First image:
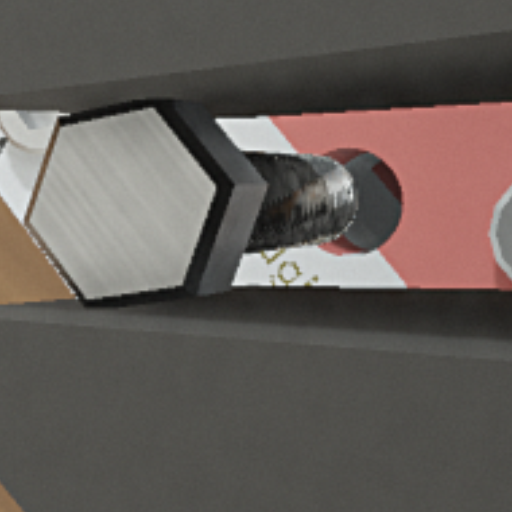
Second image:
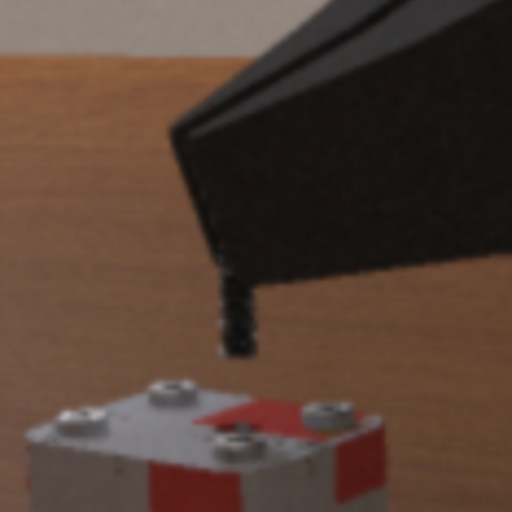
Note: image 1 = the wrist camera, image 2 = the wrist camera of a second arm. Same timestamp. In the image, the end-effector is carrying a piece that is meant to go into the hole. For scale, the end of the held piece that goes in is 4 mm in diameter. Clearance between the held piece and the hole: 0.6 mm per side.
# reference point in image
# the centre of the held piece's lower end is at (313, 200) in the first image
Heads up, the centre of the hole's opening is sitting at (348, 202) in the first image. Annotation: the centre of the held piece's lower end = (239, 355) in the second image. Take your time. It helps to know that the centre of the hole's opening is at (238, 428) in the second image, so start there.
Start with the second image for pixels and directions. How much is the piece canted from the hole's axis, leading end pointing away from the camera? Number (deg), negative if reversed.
0
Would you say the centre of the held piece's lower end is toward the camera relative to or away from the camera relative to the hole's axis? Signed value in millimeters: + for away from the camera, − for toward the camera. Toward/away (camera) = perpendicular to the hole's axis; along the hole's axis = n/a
+0.3
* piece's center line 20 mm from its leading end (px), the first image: (136, 204)
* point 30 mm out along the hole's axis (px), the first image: (89, 210)
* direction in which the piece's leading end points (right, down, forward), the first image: [0.48, 0.00, 0.88]
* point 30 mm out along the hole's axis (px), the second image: (226, 143)
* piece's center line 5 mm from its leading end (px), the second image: (237, 308)
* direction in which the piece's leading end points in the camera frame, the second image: [0.04, 1.00, 0.04]
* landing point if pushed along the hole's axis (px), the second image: (242, 428)
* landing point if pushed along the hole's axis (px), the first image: (358, 199)
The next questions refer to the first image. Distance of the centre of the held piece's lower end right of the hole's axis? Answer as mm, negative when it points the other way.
+0.5
